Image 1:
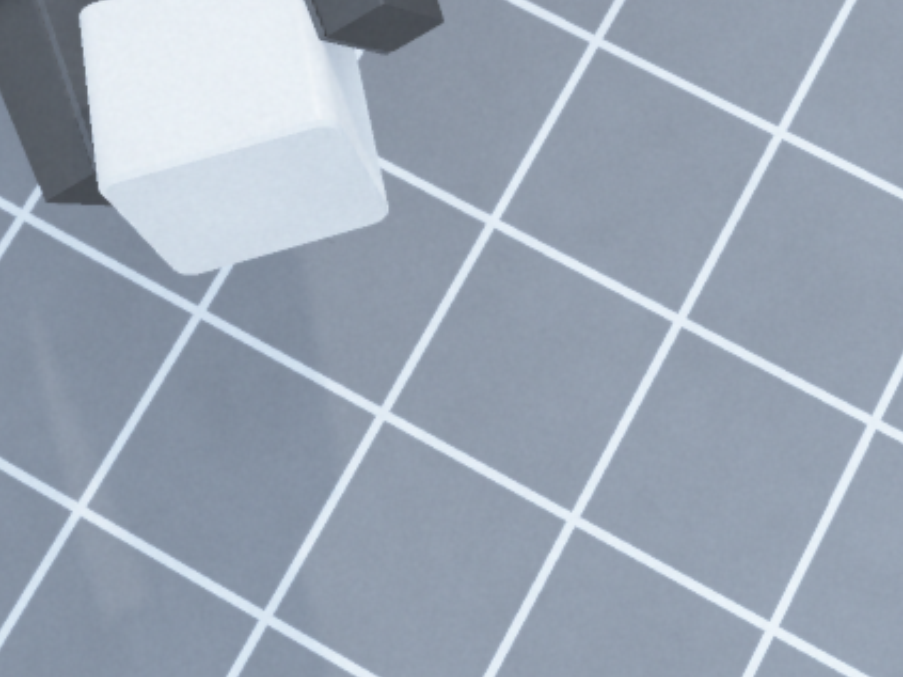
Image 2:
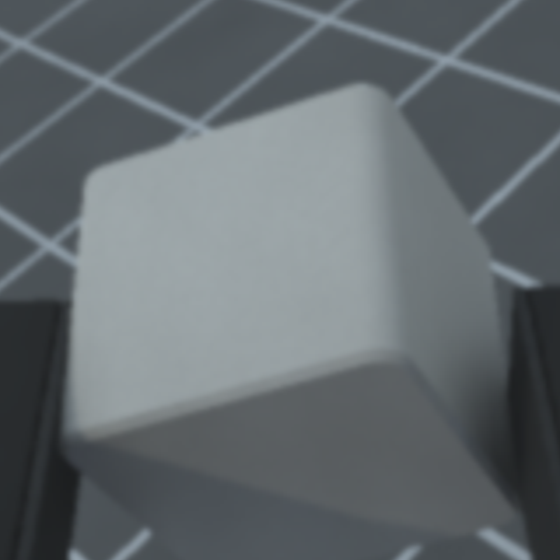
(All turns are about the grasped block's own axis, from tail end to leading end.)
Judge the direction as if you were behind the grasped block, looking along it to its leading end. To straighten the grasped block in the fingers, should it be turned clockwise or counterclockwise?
Clockwise
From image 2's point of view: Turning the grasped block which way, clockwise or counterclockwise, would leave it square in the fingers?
Clockwise
